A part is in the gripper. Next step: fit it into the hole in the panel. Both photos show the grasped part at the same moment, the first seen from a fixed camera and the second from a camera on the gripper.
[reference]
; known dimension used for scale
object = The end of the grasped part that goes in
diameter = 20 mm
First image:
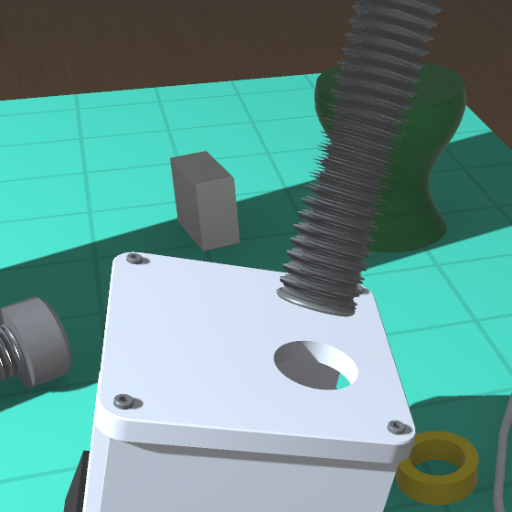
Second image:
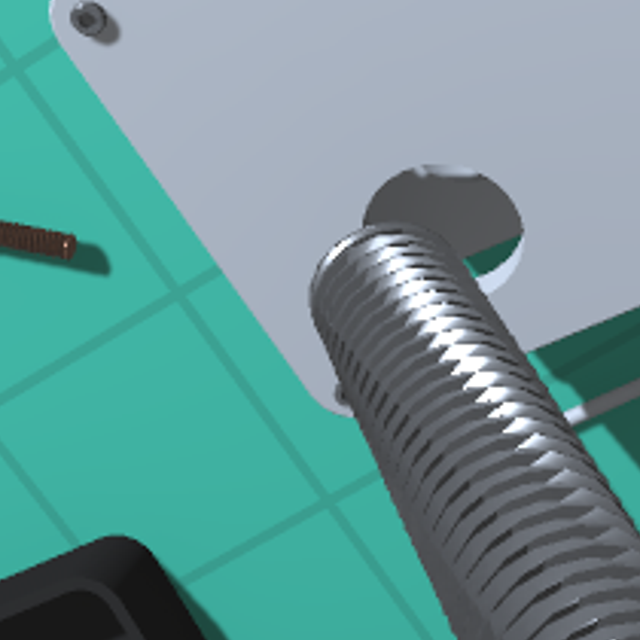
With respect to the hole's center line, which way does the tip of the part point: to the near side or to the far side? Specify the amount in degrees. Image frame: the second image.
7.5 deg to the far side
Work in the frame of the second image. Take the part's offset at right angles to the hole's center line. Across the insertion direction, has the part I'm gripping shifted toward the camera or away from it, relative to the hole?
It has shifted toward the camera.
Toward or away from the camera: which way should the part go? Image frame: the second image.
Away from the camera
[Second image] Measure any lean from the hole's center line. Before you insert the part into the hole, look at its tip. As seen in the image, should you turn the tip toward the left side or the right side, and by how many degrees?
The right side, 19.1 degrees
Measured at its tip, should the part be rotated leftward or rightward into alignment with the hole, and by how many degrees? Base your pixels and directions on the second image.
Rightward, 19.1°
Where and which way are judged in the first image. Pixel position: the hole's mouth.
(316, 364)
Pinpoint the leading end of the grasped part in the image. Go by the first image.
(315, 304)
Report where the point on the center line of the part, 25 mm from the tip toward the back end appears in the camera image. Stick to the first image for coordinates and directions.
(343, 202)
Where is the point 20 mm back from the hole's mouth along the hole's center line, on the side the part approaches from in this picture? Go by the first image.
(333, 296)
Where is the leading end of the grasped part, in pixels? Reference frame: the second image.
(386, 290)
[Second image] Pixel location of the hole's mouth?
(443, 235)
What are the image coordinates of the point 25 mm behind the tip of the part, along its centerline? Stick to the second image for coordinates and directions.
(441, 388)
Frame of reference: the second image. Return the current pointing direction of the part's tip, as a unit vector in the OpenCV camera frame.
[-0.41, -0.45, 0.80]
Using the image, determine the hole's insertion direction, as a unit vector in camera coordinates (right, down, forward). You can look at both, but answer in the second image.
[-0.07, -0.52, 0.85]
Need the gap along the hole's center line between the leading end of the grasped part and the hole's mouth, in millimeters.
19
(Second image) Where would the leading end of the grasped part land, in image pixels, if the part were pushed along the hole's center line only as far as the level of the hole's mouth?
(402, 217)
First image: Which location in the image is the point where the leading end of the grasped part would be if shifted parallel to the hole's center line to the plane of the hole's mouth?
(298, 370)
